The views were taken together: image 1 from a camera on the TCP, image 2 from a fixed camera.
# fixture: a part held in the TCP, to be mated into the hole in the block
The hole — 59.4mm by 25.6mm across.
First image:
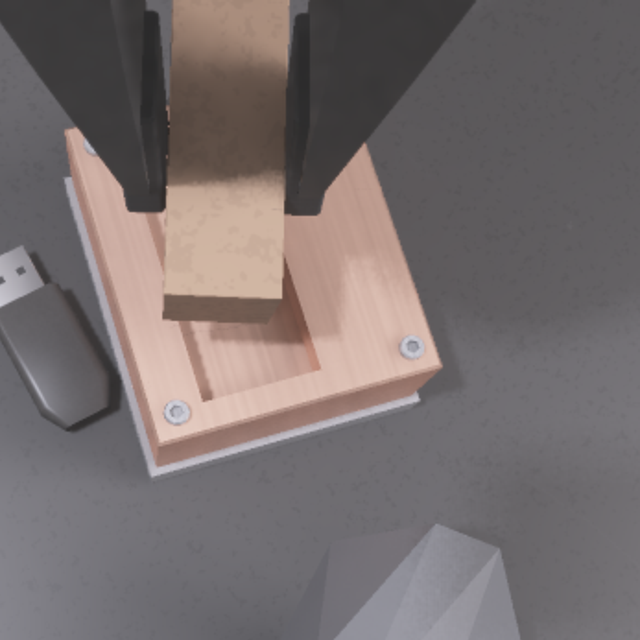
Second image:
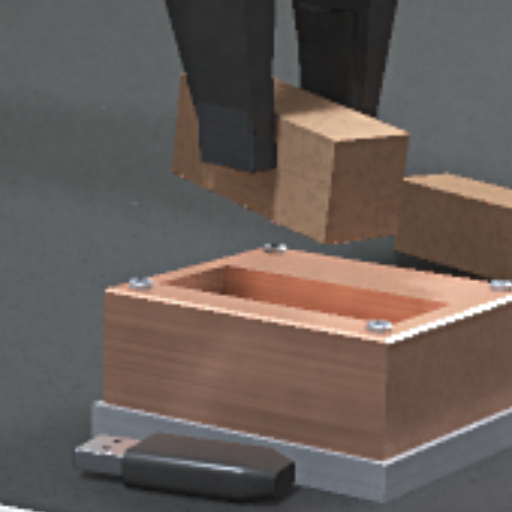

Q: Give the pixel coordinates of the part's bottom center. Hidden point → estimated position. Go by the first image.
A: [218, 183]
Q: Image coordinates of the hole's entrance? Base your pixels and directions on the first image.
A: [220, 252]
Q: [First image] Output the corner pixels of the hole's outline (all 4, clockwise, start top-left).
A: [122, 139], [237, 111], [321, 369], [202, 402]
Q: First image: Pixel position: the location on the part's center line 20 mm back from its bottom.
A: [226, 143]
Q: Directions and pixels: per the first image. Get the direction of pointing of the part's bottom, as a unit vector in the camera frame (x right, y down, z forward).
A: [-0.07, 0.05, 1.00]
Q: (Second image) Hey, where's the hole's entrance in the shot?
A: [304, 293]
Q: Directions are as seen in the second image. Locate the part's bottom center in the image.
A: [282, 203]
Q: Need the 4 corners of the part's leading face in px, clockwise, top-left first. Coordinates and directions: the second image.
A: [171, 172], [244, 165], [397, 235], [323, 245]
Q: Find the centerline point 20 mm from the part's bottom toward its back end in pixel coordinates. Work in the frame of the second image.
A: [291, 113]
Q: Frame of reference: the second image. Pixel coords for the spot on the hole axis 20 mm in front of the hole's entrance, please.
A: [307, 202]
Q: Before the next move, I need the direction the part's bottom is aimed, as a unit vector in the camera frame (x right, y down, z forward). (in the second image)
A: [-0.13, 0.94, 0.32]
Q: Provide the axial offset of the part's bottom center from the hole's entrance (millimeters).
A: 18.9 mm
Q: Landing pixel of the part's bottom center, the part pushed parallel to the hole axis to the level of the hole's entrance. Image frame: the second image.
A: [279, 289]
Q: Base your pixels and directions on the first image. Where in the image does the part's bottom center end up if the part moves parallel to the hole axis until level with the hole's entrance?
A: [212, 224]
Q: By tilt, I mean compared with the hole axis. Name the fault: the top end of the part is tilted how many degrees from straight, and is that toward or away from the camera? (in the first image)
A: 7 degrees toward the camera
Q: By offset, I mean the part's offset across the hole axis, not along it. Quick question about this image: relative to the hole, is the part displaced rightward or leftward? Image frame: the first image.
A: It's displaced leftward.
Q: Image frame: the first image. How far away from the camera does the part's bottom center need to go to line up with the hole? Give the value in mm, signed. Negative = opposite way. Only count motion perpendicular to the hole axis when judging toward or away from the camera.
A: -5.9
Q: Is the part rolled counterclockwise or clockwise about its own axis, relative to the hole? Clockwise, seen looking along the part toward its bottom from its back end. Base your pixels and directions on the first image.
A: Clockwise
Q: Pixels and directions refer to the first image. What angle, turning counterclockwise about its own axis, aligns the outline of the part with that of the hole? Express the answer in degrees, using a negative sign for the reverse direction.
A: 18
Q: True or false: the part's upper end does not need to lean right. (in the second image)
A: true
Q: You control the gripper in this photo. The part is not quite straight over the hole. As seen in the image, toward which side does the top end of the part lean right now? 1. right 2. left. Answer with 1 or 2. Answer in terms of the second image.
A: 1
